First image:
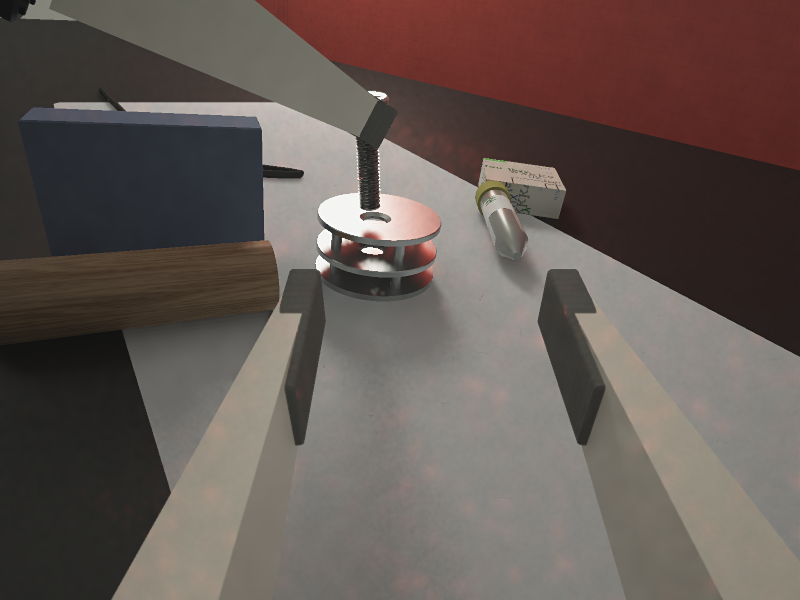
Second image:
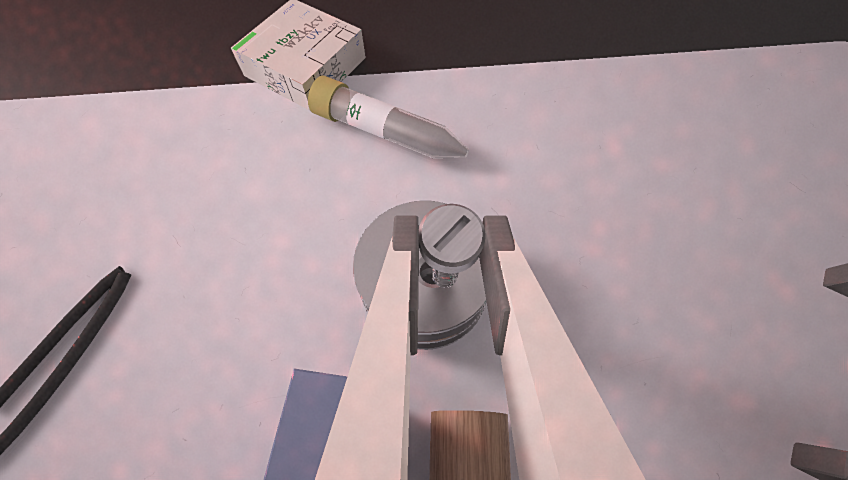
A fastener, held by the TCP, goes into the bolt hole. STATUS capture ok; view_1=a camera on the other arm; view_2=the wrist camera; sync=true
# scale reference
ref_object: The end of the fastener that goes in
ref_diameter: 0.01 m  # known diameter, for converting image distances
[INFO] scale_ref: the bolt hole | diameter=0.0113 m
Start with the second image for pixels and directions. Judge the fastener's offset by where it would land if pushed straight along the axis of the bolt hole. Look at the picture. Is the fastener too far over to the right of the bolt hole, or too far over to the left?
right
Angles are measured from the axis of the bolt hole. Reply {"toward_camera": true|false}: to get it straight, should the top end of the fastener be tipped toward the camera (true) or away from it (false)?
{"toward_camera": false}
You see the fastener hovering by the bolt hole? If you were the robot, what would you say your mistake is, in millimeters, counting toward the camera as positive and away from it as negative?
+5.0 mm
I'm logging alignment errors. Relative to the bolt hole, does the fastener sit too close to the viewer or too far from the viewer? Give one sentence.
It sits too close to the viewer.
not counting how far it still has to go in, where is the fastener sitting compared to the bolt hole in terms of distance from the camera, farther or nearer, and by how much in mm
nearer, 5.0 mm
